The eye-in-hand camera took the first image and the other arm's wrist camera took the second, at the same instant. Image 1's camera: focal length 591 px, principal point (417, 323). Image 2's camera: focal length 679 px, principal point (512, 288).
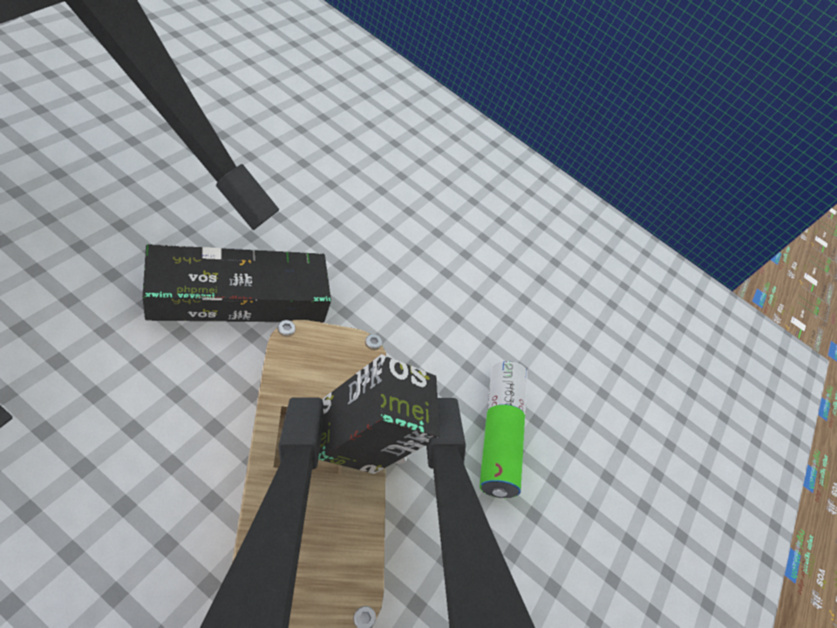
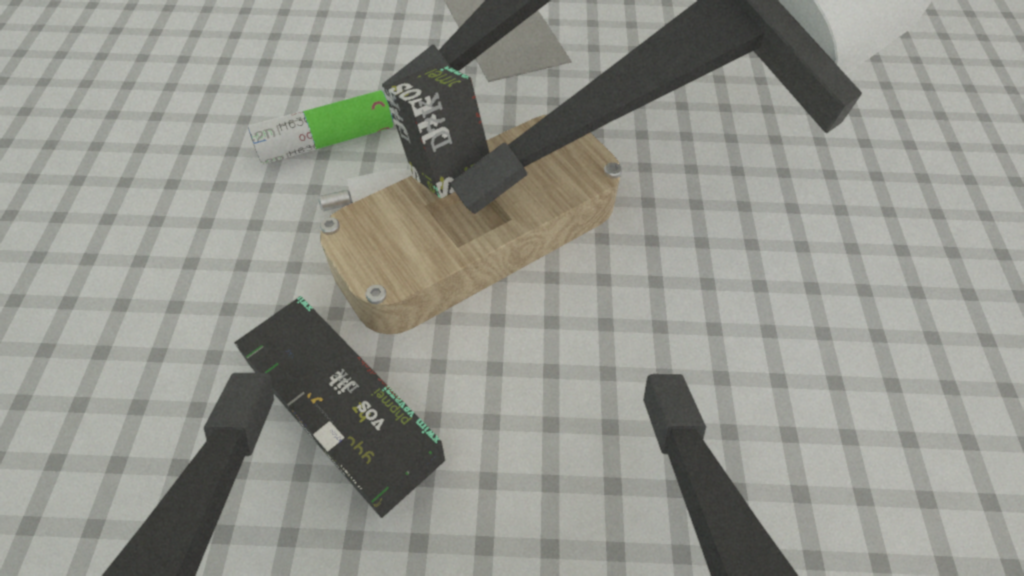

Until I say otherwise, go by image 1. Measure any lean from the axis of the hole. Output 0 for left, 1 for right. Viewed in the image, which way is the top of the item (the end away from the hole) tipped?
1
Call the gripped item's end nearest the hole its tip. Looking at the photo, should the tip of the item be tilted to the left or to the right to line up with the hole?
To the right.
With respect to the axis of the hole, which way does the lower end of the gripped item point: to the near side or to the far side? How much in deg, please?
8 degrees to the near side
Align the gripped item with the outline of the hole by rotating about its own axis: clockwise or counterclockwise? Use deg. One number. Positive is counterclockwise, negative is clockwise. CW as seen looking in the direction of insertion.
-1
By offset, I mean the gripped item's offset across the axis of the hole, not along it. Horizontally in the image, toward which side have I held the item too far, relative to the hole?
The right.
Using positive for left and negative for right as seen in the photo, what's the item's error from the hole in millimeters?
-9.9 mm
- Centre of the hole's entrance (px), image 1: (310, 439)
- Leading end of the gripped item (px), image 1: (347, 436)
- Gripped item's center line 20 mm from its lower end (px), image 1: (386, 411)
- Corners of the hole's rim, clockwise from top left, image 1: (281, 405), (344, 413), (341, 474), (273, 467)
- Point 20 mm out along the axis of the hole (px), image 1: (322, 410)
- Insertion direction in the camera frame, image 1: [-0.30, 0.56, 0.77]
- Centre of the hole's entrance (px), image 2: (468, 212)
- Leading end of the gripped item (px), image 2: (453, 175)
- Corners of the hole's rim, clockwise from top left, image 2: (424, 205), (477, 179), (512, 219), (457, 248)
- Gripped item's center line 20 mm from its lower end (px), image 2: (436, 117)
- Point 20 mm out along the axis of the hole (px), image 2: (465, 168)
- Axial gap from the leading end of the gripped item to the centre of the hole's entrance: 7.6 mm
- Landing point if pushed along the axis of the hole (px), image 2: (454, 191)
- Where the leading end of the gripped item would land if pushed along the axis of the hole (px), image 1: (342, 446)
